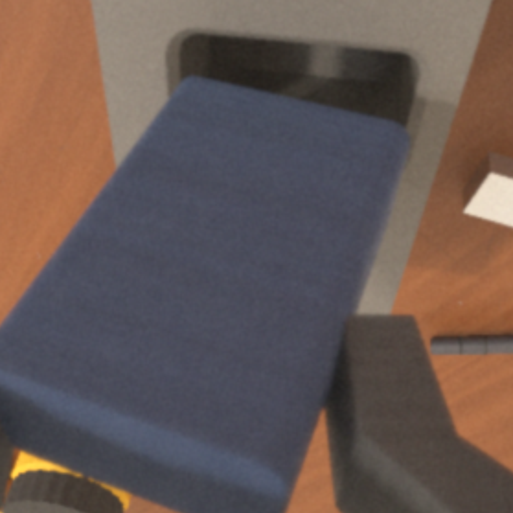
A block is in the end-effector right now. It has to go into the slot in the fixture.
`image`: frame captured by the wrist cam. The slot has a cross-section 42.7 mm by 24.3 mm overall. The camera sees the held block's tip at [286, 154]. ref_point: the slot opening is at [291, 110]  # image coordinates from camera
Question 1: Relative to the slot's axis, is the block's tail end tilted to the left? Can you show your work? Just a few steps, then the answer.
Tip at [286, 154]
50 mm back along its center line: [174, 366]
If it were straight, that would be at [244, 382]
The difference has a component of 72.2 px to the left
At about 7.18 px/mm, that's 72.2 / 7.18 = 10.1 mm
Its tail end leans asin(10.1 / 50) = 12° that way, so its tip points to the right
Answer: yes

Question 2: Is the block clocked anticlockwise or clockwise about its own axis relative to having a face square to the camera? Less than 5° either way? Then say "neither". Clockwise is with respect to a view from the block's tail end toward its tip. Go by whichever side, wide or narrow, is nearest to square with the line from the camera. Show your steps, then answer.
Across its tip, its midline runs from [180, 128] to [399, 182]
Square to the camera, that would run from [184, 99] to [386, 208]
So it's rolled about 18° anticlockwise
Answer: anticlockwise

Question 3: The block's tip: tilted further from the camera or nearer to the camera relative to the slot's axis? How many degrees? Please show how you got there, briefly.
If it were straight, the block would be seen about 38° from end-on
It's seen about 40° from end-on
Its tail end leans 40 - 38 = 2° further from the camera, so its tip points nearer to the camera
Answer: nearer, 2°

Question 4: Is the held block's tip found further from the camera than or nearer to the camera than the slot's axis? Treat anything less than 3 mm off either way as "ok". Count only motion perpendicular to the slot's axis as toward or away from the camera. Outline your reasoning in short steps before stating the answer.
Tip at [286, 154], slot at [291, 110]
Gap along the axis ≈ 7.9 mm
Pushed straight in, it lands at [290, 128]
Its miss has a component of 17.9 px further from the camera
Scale that way ≈ 4.62 px/mm
Offset = 17.9 / 4.62 = 3.9 mm
Answer: further

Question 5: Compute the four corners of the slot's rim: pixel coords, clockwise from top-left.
[175, 36], [425, 60], [395, 175], [181, 151]

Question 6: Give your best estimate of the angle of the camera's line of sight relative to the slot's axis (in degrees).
35°

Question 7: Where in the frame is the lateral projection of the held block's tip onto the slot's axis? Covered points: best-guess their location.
[286, 136]
